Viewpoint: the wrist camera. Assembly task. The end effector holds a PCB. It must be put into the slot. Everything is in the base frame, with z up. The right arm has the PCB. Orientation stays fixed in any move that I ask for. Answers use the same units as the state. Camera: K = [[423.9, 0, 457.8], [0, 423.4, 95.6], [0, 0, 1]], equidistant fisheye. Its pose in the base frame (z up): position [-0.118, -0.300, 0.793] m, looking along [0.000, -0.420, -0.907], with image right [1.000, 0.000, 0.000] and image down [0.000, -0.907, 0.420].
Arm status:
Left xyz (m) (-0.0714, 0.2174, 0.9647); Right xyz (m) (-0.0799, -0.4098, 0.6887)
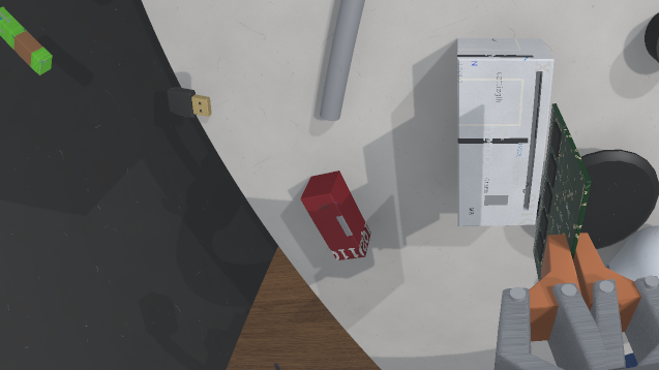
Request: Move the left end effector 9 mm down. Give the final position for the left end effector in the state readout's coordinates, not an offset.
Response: (-0.0714, 0.2174, 0.9557)

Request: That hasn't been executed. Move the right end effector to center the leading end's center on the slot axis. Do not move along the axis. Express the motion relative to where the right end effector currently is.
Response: (0.0000, -0.0005, 0.0000)
